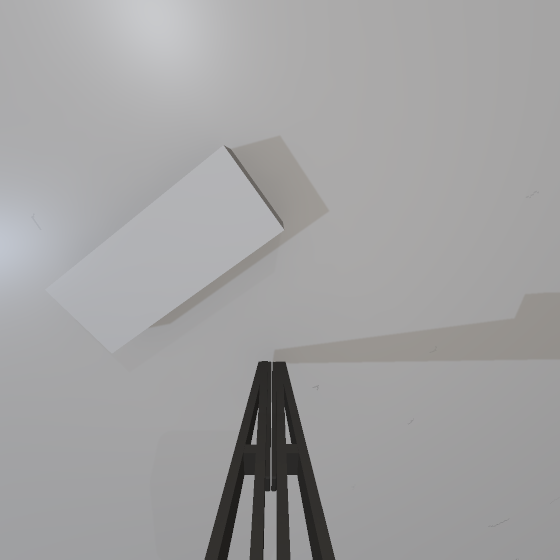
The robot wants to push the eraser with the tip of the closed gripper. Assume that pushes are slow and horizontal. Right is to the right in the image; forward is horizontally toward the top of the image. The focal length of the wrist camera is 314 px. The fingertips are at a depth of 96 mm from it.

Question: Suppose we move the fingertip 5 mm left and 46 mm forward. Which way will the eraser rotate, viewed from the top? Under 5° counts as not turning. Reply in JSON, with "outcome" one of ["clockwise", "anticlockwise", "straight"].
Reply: {"outcome": "anticlockwise"}

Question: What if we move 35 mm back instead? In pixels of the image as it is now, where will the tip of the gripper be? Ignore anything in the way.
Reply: [272, 453]

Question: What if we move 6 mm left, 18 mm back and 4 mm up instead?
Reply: [253, 423]
